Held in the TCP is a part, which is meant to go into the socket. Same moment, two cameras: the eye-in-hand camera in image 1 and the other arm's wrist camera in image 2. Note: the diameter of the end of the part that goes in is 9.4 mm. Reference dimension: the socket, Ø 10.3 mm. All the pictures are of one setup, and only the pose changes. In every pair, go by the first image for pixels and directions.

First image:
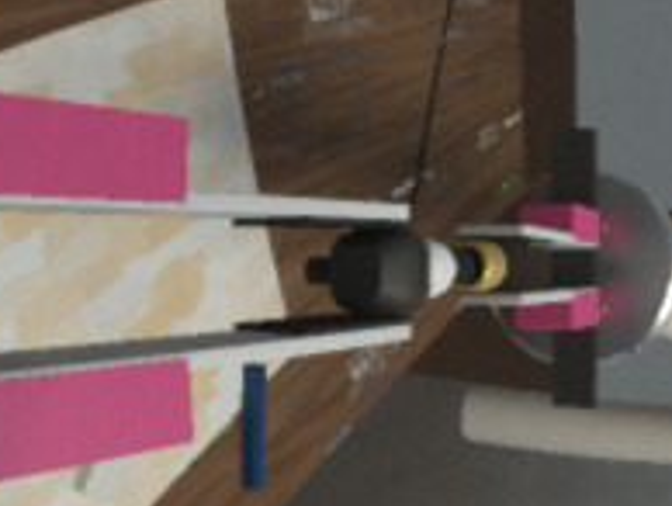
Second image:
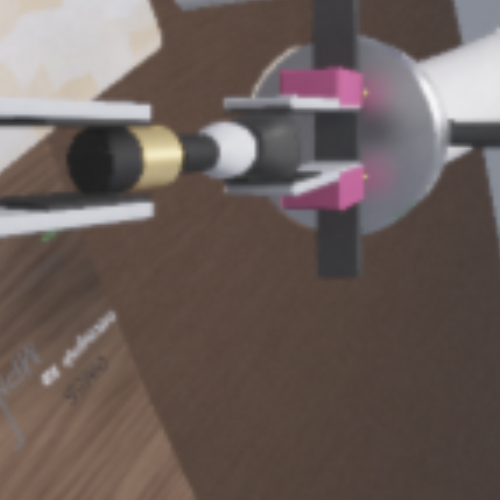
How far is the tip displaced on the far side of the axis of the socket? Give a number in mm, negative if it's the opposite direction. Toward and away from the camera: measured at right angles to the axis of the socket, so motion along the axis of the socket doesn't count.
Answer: -0.2

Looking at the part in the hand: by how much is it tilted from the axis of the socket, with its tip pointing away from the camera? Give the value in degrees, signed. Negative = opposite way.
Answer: 0

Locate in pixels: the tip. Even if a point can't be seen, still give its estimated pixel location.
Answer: (459,265)

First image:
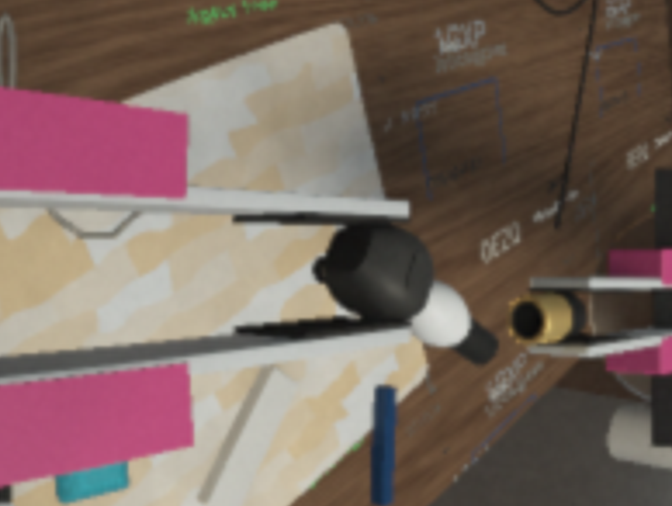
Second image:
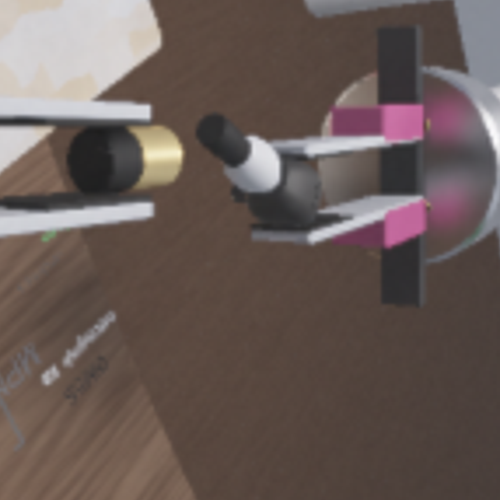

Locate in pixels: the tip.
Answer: (483,349)
